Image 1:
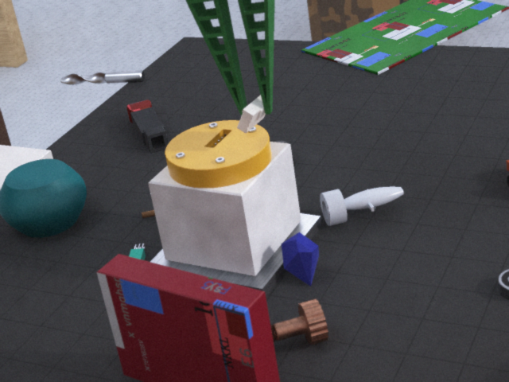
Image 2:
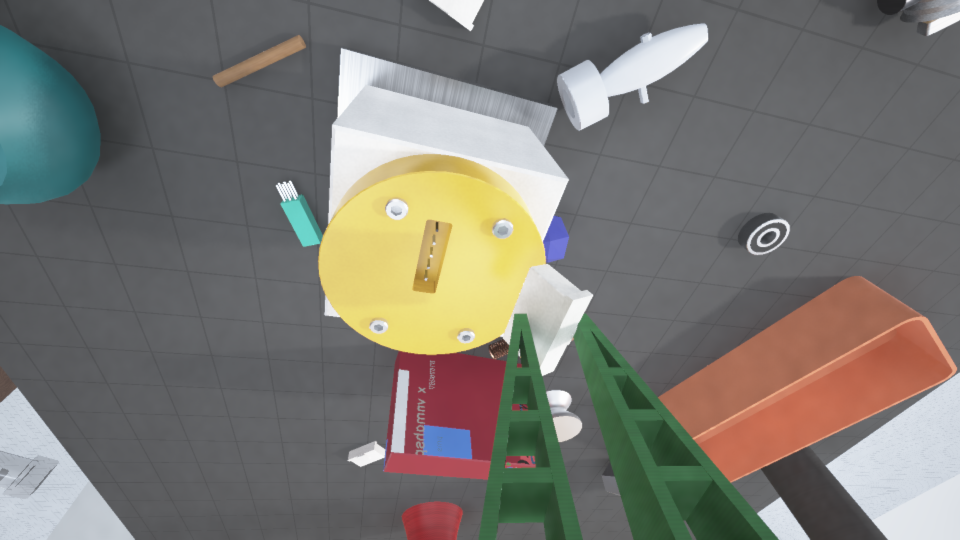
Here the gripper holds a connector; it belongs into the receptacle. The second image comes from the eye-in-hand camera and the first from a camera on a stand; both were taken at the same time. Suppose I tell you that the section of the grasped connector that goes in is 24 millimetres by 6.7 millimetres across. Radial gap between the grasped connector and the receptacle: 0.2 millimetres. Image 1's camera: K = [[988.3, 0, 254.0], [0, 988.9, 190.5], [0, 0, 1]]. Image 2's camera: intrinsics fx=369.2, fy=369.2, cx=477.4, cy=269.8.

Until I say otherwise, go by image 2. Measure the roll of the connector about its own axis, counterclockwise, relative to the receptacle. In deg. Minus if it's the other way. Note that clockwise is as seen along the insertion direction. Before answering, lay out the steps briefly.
Across its leading end, its midline runs from (510, 335) to (539, 264)
Matched to the receptacle, that would run from (510, 335) to (538, 264)
So it's rolled about 1° clockwise
Answer: -1

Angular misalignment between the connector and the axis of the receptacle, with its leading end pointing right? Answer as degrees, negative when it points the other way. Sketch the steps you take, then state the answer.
Leading end at (523, 302)
10 mm back along its center line: (549, 326)
If it were straight, that would be at (532, 328)
The difference has a component of 18.6 px right
At about 4.05 px/mm, that's 18.6 / 4.05 = 4.6 mm
Its tail end leans asin(4.6 / 10) = 27° that way, so its leading end points left
Answer: -27

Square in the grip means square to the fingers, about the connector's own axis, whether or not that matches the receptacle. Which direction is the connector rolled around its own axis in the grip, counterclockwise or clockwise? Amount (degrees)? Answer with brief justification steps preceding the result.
Across its leading end, its midline runs from (510, 335) to (539, 264)
Square in the fingers, that would run from (519, 331) to (529, 267)
So it's rolled about 16° clockwise
Answer: Clockwise, 16°

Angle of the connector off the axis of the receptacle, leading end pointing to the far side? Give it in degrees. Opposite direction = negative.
-9

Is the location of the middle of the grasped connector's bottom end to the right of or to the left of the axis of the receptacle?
Right

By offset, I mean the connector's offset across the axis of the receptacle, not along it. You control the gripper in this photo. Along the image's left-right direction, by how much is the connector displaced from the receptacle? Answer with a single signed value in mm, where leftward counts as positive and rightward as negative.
-23.2 mm

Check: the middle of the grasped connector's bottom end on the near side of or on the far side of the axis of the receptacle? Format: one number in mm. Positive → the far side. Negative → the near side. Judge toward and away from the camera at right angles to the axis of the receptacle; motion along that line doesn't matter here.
9.3

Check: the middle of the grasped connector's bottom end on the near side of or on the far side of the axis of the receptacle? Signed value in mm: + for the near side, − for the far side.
-9.3
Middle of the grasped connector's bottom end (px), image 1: (250, 122)
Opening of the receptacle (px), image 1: (218, 138)
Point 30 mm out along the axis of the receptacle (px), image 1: (210, 94)
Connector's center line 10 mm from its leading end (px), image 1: (255, 110)
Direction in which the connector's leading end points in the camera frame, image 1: [-0.31, 0.72, 0.62]
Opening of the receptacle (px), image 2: (431, 259)
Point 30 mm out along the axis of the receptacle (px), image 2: (430, 337)
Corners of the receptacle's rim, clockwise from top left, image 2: (426, 218), (453, 223), (435, 294), (411, 290)
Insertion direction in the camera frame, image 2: [-0.10, -0.58, 0.81]
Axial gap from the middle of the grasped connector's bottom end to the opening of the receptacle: 13.2 mm
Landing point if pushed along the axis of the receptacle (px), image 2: (515, 272)
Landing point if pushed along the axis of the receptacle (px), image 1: (253, 142)

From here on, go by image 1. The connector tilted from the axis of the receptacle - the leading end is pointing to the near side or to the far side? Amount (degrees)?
Far side, 15°

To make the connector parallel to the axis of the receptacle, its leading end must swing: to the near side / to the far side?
Near side

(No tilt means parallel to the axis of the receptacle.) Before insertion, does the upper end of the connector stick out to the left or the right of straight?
right

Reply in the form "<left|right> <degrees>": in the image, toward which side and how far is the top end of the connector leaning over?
right 25
